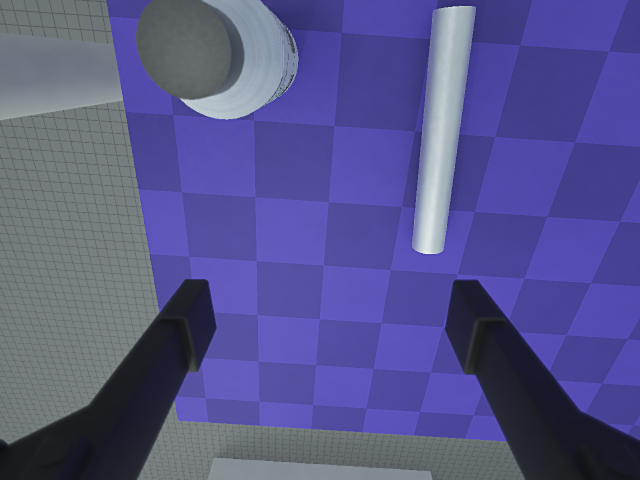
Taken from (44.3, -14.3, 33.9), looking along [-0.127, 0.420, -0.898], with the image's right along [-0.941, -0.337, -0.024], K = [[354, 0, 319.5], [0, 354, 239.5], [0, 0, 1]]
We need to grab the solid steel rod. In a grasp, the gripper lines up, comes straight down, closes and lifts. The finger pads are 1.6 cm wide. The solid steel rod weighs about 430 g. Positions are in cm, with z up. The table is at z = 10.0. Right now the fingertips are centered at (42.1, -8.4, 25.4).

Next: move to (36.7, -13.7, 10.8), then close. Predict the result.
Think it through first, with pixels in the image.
Open fingertips: (385, 124) and (497, 122)
Their height above the table: 0.8 cm
Way in: clear.
The fingers overlap it by 1.4 cm from their tips.
Width at the pads: 2.1 cm
Once gripped, the pads press on it head-on.
Weight: about 430 g
Center of mass: (439, 144), 1.3 cm horizontally from the middle of where it's gripped
The pads can hold that.
Answer: It's held firmly, and lifts cleanly.

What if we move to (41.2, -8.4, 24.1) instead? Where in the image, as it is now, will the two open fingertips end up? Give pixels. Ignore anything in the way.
(250, 289) and (460, 289)

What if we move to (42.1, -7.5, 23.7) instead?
(221, 296) and (419, 296)
